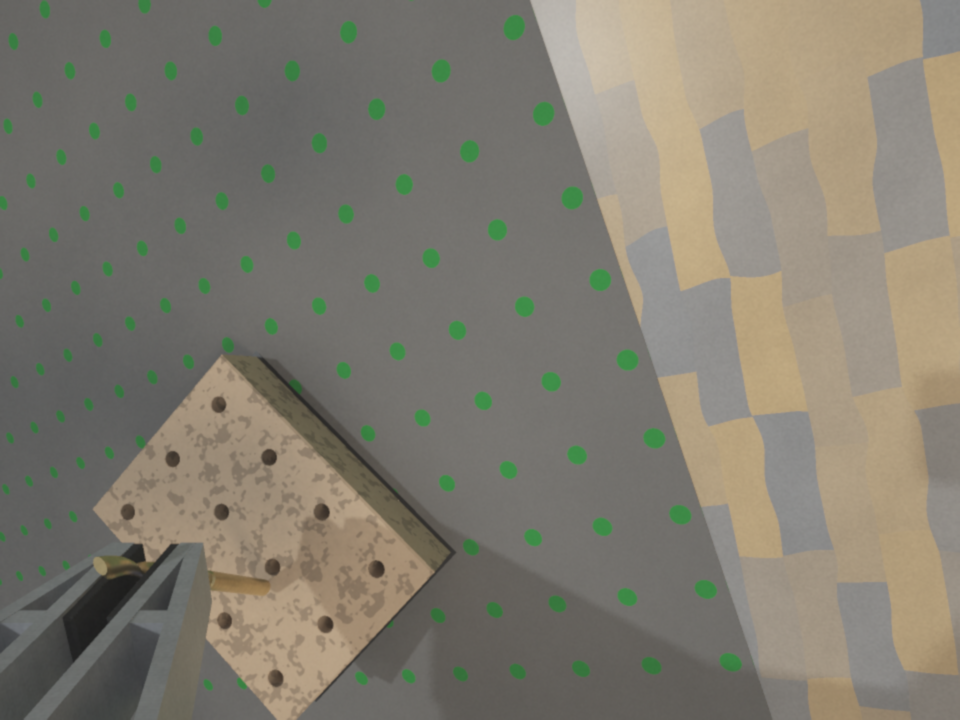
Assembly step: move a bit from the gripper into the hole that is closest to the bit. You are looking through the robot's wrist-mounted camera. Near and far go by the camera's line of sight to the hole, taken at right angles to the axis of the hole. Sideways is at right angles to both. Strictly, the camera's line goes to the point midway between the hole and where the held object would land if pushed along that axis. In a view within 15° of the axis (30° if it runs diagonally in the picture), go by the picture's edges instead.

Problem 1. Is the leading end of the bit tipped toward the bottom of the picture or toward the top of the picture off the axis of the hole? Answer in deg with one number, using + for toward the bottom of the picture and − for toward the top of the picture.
19

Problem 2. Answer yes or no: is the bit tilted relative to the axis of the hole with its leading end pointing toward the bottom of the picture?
yes

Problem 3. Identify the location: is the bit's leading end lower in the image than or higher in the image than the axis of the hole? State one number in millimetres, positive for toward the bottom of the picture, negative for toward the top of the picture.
3.8

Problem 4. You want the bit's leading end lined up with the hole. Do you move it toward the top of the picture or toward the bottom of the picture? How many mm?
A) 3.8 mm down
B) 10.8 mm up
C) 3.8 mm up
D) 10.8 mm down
C

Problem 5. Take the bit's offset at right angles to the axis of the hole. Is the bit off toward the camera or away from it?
away

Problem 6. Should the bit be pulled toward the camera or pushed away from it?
pulled
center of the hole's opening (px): (272, 567)
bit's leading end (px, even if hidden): (263, 587)
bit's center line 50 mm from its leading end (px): (148, 572)
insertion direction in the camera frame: [0.18, 0.02, 0.98]
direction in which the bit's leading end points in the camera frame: [0.18, 0.40, 0.90]
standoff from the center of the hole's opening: 3.3 mm
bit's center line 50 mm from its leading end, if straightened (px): (135, 669)
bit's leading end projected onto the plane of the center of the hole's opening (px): (269, 583)
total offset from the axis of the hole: 5.0 mm
